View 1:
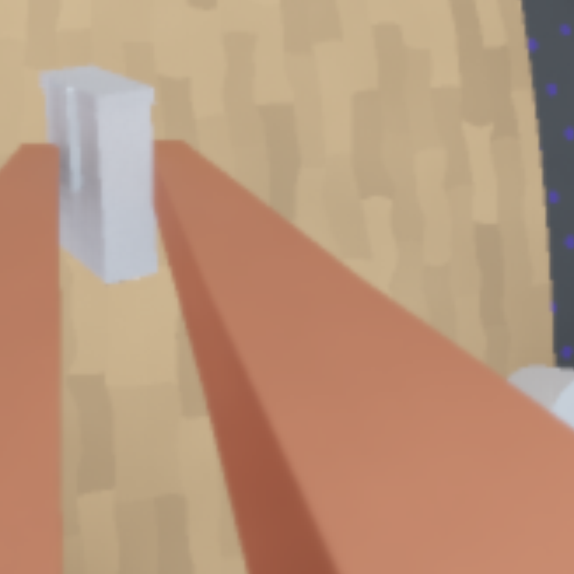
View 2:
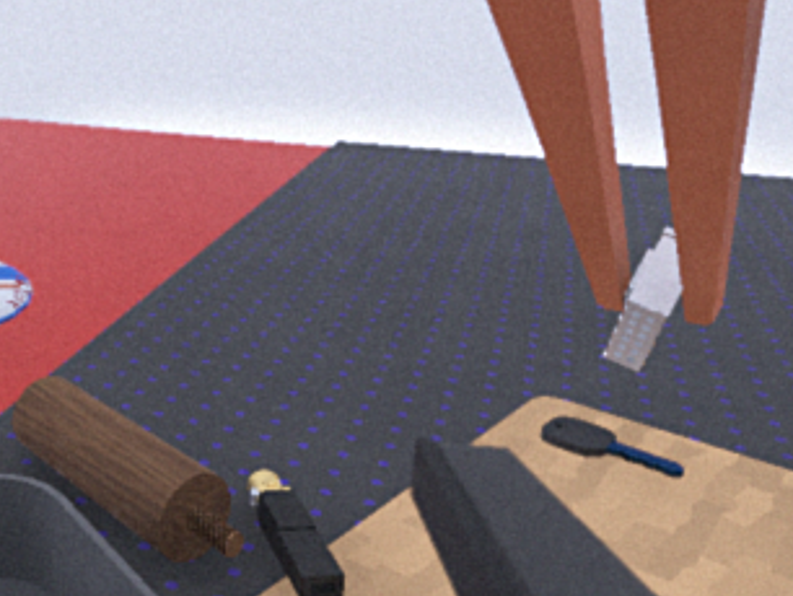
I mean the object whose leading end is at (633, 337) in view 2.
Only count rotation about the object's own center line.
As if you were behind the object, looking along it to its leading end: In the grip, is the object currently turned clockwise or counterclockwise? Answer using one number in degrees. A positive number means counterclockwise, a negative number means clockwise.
22
